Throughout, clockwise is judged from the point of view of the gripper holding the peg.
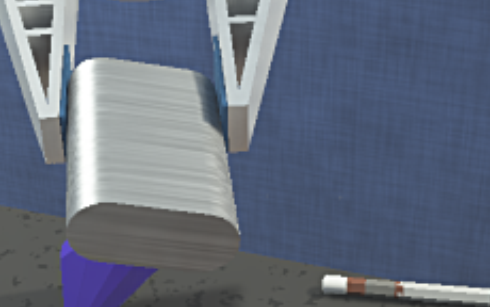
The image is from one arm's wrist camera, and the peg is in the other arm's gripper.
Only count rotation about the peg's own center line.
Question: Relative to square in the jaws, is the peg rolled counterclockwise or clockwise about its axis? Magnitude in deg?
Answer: Counterclockwise, 15 degrees
